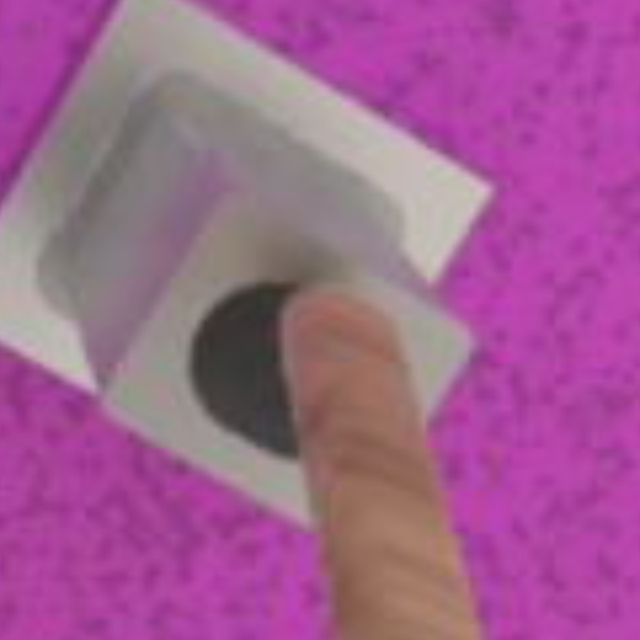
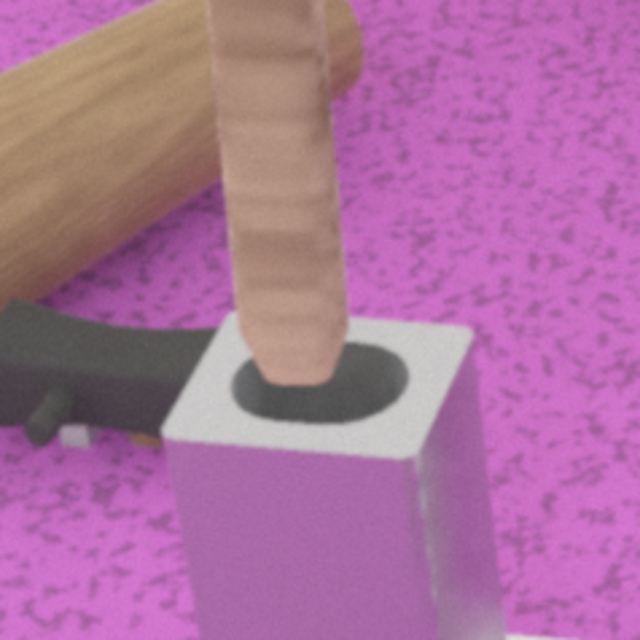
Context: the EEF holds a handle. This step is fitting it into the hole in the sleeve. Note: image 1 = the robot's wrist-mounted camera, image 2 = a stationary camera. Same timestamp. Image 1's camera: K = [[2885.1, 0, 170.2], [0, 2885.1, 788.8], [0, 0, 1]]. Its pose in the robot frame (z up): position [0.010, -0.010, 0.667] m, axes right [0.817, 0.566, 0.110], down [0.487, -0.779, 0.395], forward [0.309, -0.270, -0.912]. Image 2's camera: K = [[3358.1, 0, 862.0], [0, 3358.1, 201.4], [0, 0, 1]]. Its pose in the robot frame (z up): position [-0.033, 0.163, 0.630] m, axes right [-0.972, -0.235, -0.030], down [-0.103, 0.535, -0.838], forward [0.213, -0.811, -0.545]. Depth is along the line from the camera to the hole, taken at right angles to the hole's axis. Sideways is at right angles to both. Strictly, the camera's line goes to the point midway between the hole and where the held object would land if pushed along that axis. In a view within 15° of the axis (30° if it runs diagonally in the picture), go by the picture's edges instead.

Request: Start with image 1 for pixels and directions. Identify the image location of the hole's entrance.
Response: (287, 372)
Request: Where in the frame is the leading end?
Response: (335, 310)
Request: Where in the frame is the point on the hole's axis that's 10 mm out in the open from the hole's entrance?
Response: (310, 412)
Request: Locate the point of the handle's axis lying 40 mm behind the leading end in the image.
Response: (396, 589)
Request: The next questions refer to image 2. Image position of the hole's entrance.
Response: (320, 381)
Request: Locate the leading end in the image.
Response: (298, 374)
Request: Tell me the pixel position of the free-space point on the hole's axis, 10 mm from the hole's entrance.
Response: (304, 277)
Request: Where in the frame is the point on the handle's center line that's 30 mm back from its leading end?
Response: (265, 10)
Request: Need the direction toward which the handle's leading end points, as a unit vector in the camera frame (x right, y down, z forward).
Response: [0.01, 0.92, 0.40]
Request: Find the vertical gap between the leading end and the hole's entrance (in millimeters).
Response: 5.0 mm
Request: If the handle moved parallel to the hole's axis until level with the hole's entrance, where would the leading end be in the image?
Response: (306, 427)
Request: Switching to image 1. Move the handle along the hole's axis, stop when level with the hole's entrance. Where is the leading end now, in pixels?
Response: (323, 293)
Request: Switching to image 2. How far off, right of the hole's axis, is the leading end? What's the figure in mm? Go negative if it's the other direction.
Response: -1.6
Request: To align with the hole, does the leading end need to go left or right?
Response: Right
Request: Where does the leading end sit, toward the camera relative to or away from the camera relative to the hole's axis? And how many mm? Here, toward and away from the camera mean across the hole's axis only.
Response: Toward, 5.8 mm
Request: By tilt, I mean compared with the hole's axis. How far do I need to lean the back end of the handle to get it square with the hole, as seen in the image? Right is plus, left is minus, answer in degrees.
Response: -3°
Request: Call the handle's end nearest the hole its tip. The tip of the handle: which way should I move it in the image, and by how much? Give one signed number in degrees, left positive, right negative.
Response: -3°
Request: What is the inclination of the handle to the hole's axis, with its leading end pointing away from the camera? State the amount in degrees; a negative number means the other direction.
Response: -9
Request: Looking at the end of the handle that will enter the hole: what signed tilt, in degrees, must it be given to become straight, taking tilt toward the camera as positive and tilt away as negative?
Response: -9°
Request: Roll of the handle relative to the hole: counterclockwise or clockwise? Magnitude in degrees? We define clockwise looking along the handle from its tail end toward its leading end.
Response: Counterclockwise, 3°
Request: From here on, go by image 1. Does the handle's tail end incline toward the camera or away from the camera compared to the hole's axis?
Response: Away
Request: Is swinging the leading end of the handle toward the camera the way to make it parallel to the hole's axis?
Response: No
